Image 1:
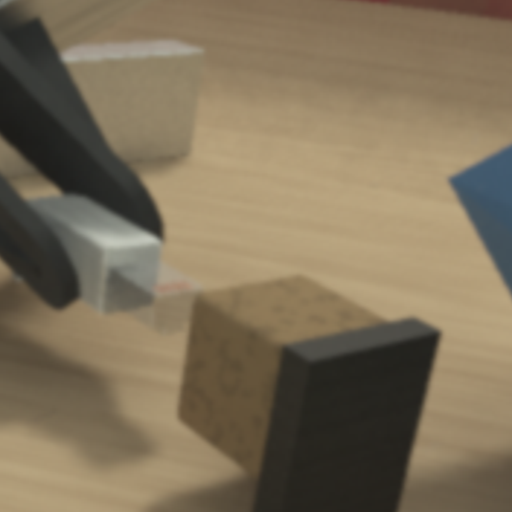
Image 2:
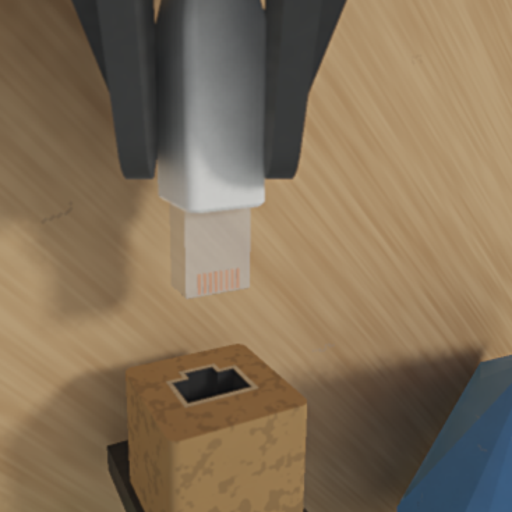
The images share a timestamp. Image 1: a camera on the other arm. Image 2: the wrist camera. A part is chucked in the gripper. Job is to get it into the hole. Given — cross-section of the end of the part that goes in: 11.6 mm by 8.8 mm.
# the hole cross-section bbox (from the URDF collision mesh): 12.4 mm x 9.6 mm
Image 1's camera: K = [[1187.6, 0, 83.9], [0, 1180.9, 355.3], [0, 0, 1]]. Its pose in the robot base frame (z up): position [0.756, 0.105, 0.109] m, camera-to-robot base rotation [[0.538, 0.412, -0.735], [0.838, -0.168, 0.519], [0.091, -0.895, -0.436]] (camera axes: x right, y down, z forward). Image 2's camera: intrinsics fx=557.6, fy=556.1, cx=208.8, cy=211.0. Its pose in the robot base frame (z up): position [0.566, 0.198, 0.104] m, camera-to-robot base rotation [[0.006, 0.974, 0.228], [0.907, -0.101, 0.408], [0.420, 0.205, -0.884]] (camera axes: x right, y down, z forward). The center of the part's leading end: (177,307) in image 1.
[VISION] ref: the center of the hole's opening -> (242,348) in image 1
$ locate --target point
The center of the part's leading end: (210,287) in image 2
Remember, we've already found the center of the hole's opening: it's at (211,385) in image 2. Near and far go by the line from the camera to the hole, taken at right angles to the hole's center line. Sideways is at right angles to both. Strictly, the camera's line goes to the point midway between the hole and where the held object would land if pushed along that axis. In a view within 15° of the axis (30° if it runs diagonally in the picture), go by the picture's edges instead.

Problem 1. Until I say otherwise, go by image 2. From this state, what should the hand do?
It's lined up and straight, so slide it straight in.
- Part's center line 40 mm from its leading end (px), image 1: (64,235)
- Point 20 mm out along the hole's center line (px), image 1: (173,304)
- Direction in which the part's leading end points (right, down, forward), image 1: [0.54, 0.41, -0.74]
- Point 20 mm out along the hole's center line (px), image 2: (211,278)
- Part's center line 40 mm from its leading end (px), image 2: (208,42)
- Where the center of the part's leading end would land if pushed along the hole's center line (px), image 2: (210,385)
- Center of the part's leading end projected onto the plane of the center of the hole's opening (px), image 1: (241,348)
